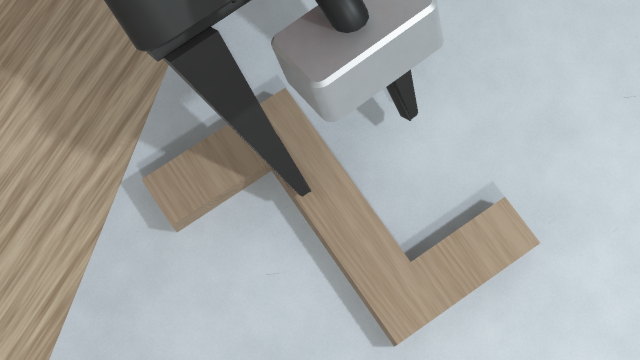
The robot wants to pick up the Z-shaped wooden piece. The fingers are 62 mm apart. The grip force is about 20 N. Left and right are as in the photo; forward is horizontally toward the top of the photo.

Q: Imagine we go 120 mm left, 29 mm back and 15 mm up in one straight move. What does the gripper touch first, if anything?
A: Nothing
